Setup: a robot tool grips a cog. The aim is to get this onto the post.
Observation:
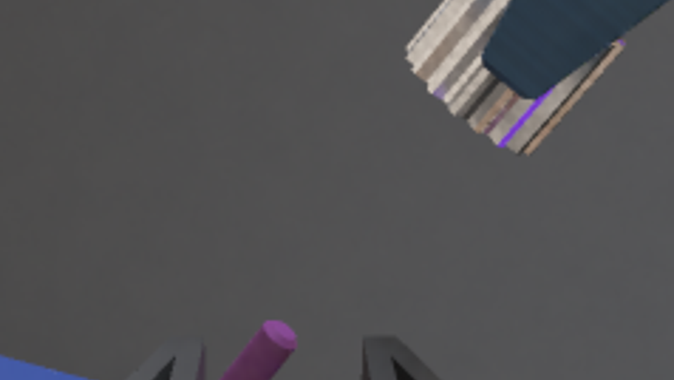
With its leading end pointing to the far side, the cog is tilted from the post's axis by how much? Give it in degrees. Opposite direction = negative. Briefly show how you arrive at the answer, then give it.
If it were straight, the cog would be seen about 77° from end-on
It's seen about 76° from end-on
Its tail end leans 77 - 76 = 1° to the near side, so its leading end points to the far side
=> 1

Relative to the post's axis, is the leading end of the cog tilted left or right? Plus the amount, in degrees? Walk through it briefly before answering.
Leading end at (469, 99)
10 mm back along its center line: (518, 41)
If it were straight, that would be at (516, 40)
The difference has a component of 1.9 px right
At about 7.69 px/mm, that's 1.9 / 7.69 = 0.2 mm
Its tail end leans asin(0.2 / 10) = 1° that way, so its leading end points left
=> 1° left
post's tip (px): (284, 330)
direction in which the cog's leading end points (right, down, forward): [-0.58, 0.70, 0.41]
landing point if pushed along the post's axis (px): (287, 328)
